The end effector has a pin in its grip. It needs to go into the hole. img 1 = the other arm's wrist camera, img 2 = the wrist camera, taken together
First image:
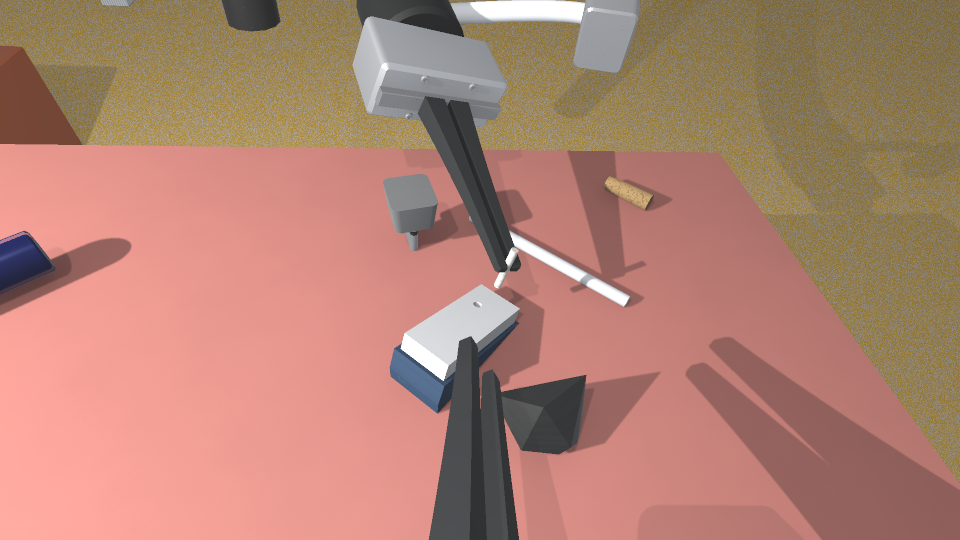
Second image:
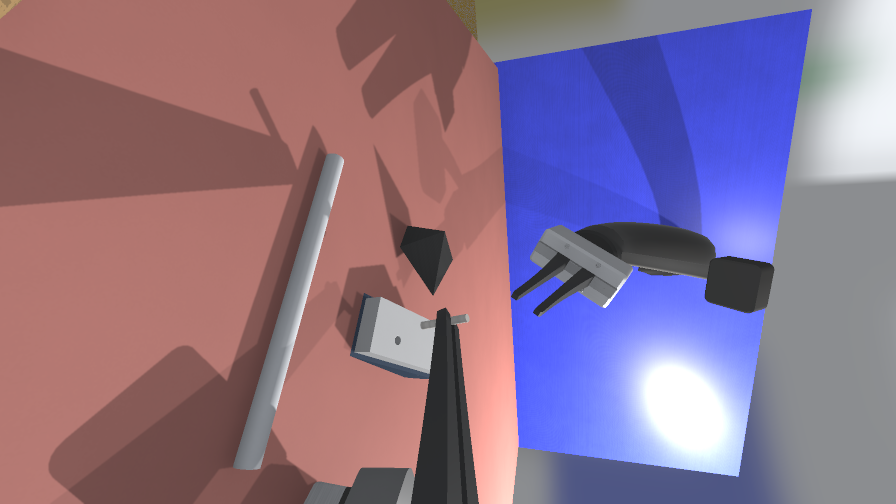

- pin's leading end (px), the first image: (497, 285)
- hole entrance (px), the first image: (477, 304)
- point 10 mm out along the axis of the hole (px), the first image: (482, 291)
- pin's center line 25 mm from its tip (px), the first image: (513, 252)
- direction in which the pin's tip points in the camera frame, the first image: [-0.33, 0.73, 0.61]
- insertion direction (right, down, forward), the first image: [-0.26, 0.80, 0.53]
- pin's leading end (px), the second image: (422, 325)
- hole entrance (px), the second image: (397, 340)
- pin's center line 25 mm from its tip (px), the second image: (464, 318)
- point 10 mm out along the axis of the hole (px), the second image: (412, 340)
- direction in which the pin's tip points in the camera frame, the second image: [-0.87, 0.23, 0.44]
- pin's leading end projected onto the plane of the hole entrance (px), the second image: (397, 327)
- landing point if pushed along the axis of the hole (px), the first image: (488, 309)

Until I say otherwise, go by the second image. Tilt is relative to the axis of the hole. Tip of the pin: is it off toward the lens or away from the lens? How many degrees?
Toward the lens, 4°

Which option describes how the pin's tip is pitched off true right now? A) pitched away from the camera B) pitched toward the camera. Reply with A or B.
B
